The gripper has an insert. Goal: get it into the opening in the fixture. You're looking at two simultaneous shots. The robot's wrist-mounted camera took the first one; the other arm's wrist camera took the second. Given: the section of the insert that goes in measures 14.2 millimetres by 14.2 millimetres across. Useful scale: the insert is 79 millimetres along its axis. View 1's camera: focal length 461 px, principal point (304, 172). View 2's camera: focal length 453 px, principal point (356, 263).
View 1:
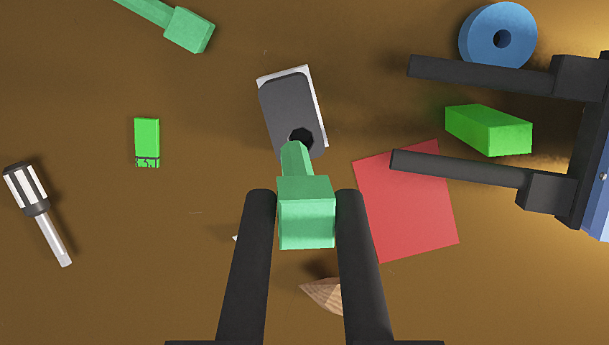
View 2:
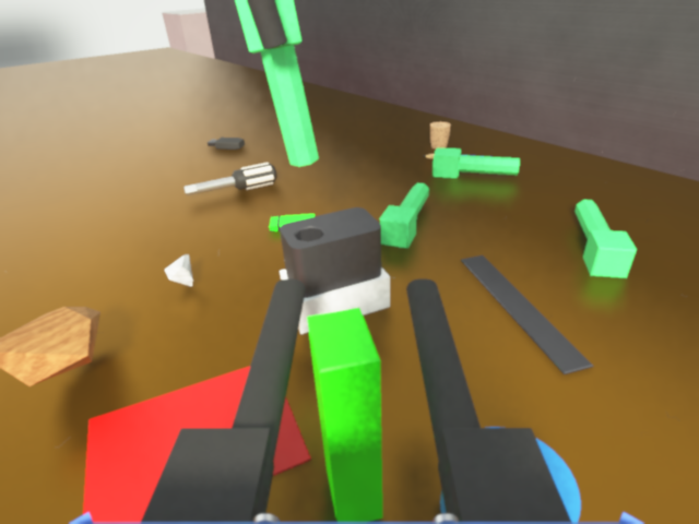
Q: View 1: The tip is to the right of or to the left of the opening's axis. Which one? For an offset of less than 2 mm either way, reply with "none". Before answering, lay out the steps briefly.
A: Tip at (293, 153), opening at (301, 140)
Gap along the axis ≈ 40.8 mm
Pushed straight in, it lands at (295, 137)
Its miss has a component of 5.8 px left
Scale that way ≈ 1.6 px/mm
Offset = 5.8 / 1.6 = 3.6 mm
Answer: Left

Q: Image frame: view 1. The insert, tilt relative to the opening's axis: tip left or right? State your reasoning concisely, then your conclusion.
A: Tip at (293, 153)
50 mm back along its center line: (301, 193)
If it were straight, that would be at (291, 180)
The difference has a component of 10.0 px right
At about 2.29 px/mm, that's 10.0 / 2.29 = 4.4 mm
Its back end leans asin(4.4 / 50) = 5° that way, so its tip points left
Answer: Left

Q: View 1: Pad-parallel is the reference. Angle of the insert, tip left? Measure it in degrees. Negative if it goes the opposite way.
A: 5

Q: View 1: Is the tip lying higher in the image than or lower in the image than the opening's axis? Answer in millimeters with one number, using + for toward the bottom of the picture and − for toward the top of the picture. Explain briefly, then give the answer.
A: Tip at (293, 153), opening at (301, 140)
Gap along the axis ≈ 40.8 mm
Pushed straight in, it lands at (295, 137)
Its miss has a component of 2.3 px toward the top of the picture
Scale that way ≈ 1.57 px/mm
Offset = 2.3 / 1.57 = 1.5 mm
Answer: -1.5

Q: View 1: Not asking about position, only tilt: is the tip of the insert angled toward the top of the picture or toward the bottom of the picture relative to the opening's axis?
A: Up

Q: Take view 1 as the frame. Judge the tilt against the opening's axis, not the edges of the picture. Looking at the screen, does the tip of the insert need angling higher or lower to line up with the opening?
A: Lower
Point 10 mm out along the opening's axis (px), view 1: (300, 143)
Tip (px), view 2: (304, 159)
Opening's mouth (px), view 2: (309, 233)
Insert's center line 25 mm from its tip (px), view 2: (292, 110)
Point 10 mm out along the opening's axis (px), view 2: (307, 217)
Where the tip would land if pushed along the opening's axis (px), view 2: (311, 230)
